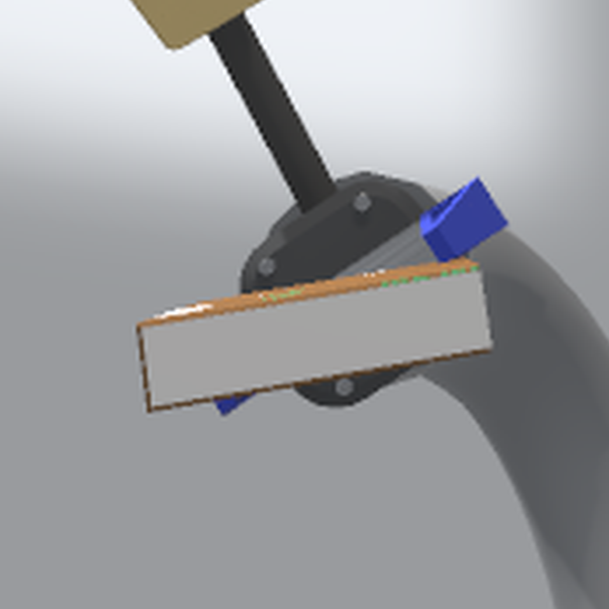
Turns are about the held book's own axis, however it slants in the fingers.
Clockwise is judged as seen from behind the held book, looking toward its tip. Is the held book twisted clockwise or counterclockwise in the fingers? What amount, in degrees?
24° counterclockwise
